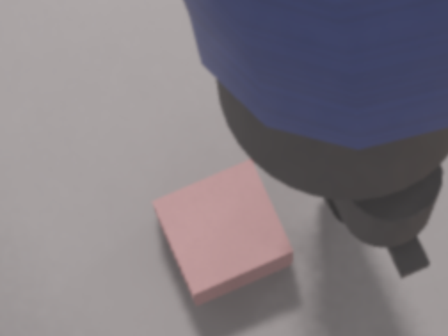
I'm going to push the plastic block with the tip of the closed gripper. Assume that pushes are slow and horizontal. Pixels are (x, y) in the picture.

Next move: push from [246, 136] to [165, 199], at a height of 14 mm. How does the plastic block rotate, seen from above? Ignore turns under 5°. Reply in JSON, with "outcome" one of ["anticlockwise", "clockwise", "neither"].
{"outcome": "anticlockwise"}
